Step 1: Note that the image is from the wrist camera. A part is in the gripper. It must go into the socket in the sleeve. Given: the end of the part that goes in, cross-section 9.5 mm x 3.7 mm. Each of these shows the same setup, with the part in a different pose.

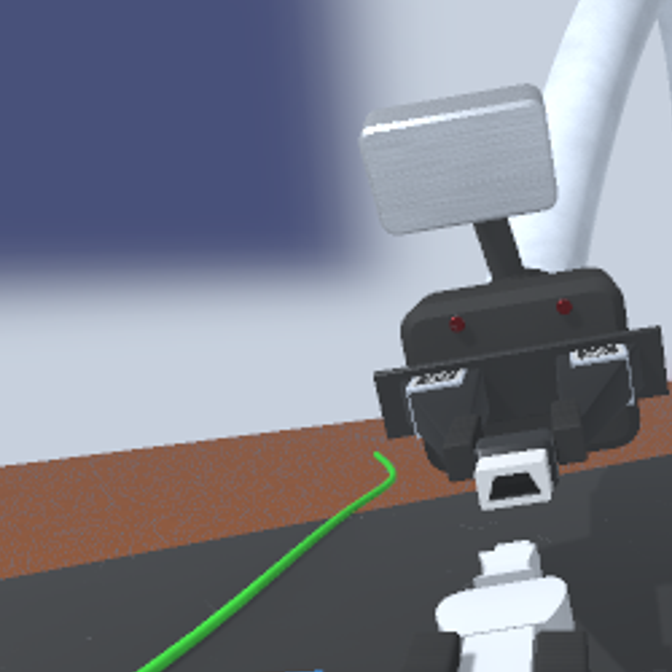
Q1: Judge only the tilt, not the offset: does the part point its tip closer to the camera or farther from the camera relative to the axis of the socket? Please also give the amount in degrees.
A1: 0°
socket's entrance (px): [513, 486]
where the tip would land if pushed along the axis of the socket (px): [520, 503]

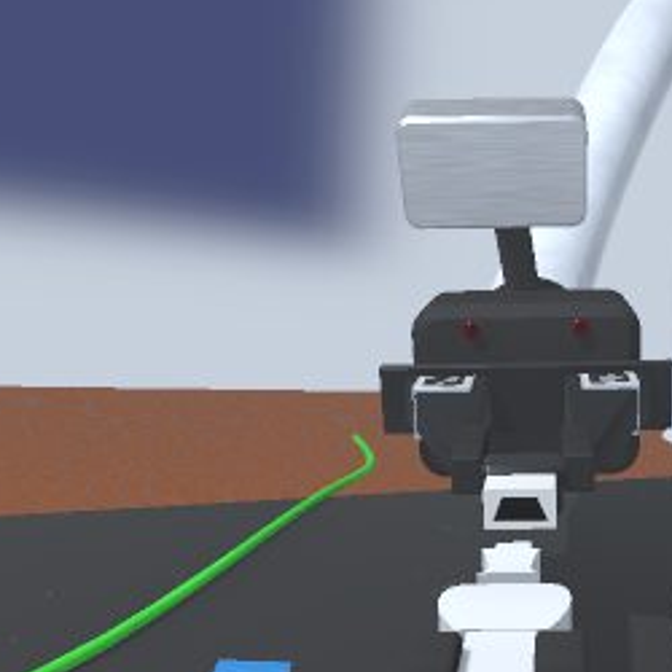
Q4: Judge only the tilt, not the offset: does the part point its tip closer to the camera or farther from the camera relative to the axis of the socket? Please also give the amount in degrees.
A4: 0°
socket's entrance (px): [519, 509]
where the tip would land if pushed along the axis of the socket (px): [519, 509]

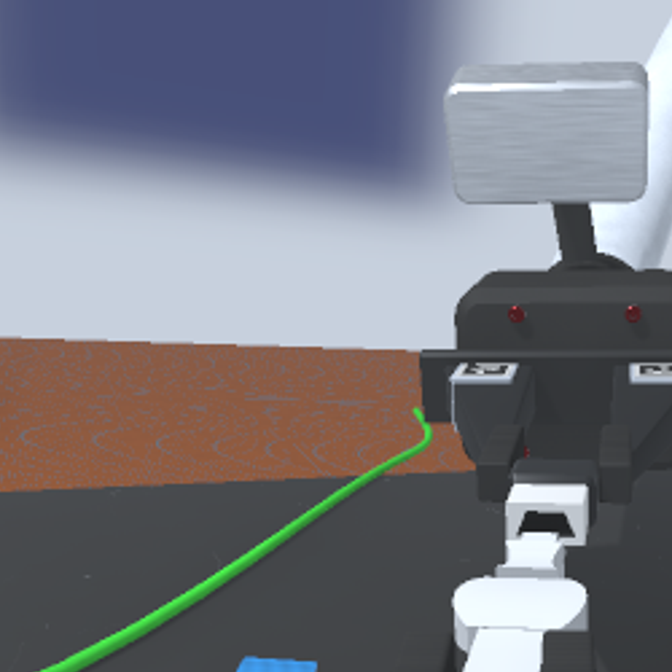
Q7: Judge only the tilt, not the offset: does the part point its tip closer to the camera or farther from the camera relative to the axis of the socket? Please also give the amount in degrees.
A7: 0°
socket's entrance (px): [545, 524]
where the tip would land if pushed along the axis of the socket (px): [545, 524]

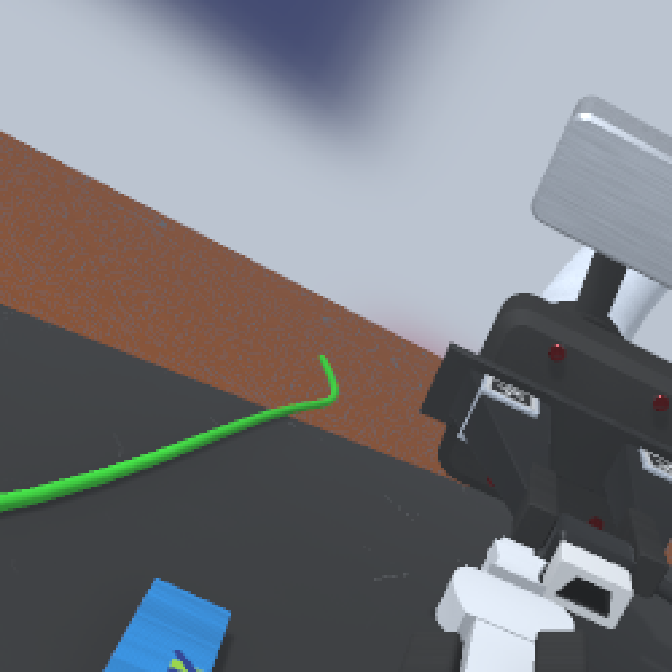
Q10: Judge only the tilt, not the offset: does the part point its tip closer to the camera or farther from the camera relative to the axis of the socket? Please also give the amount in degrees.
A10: 0°
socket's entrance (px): [587, 595]
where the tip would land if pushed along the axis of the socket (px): [514, 550]

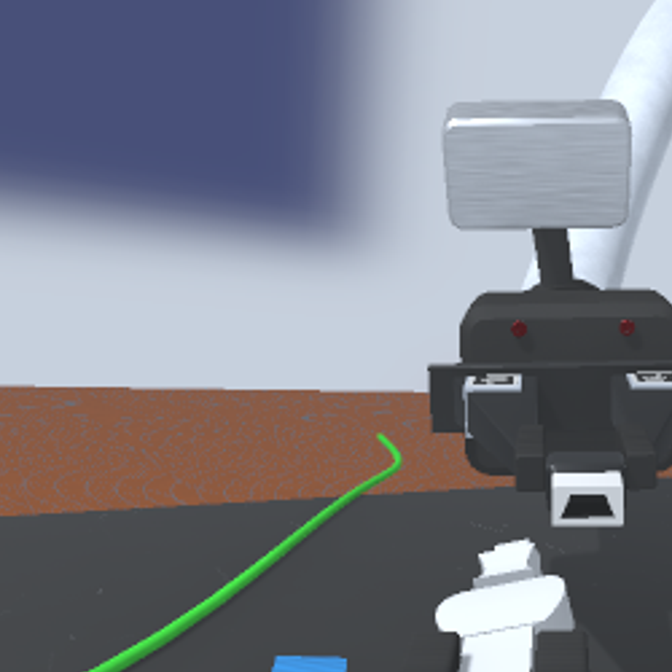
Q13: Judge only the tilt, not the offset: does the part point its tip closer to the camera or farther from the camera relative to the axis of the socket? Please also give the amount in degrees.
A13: 0°
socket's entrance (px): [587, 506]
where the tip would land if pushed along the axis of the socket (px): [520, 504]

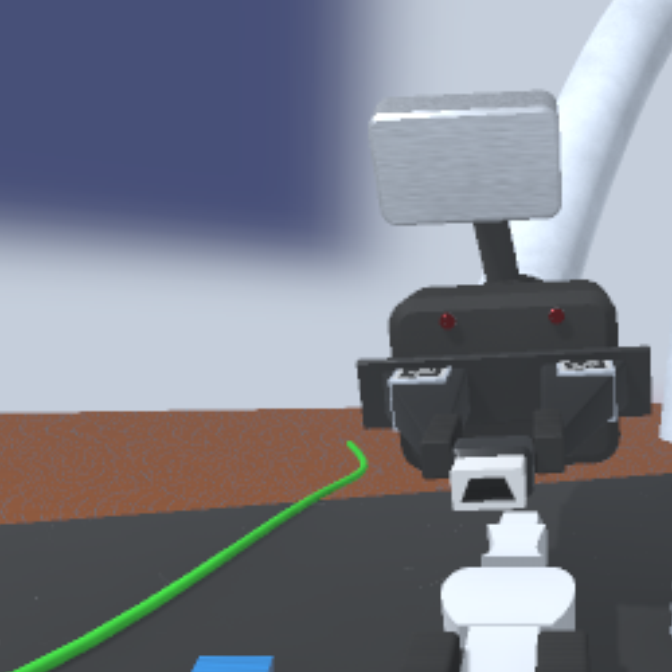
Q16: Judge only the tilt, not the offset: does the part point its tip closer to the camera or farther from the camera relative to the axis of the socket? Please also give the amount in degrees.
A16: closer, 10°
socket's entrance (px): [487, 489]
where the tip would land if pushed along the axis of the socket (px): [526, 480]

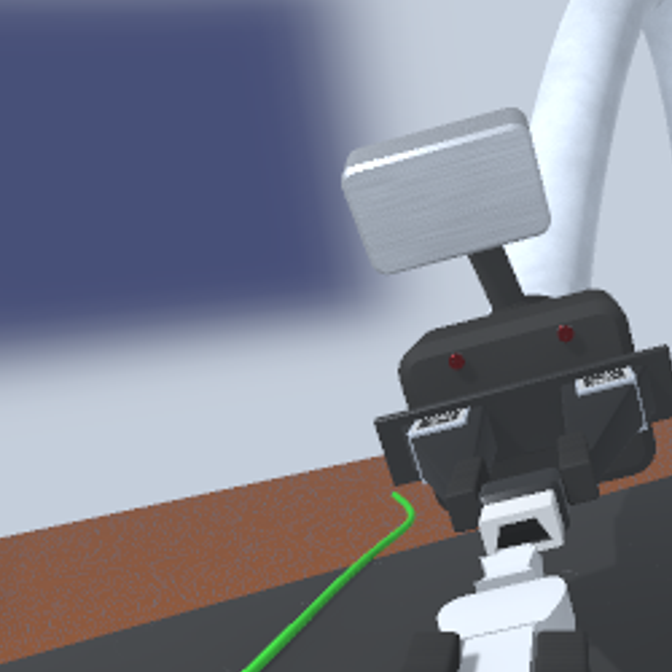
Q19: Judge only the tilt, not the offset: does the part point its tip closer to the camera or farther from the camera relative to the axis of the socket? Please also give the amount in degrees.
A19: 0°
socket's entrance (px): [520, 533]
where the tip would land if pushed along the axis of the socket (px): [520, 533]

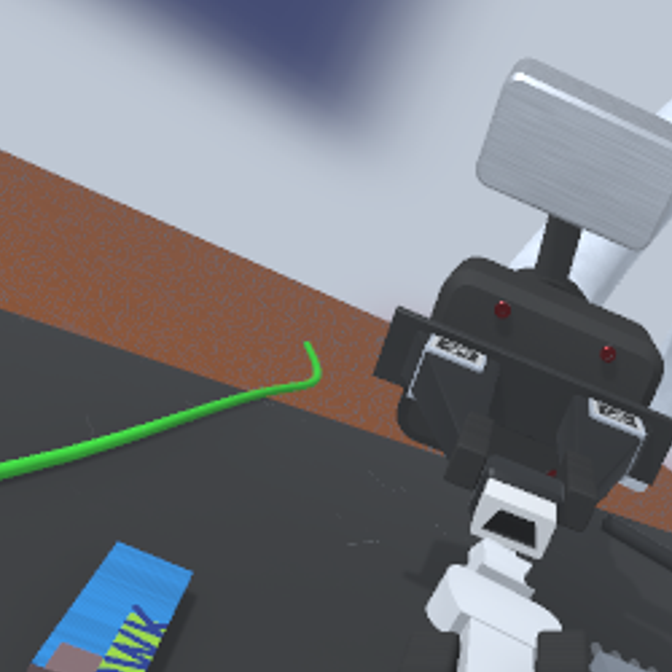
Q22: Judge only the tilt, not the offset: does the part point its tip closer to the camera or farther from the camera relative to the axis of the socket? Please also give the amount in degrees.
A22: farther, 2°
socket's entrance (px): [513, 527]
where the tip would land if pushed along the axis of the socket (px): [500, 529]
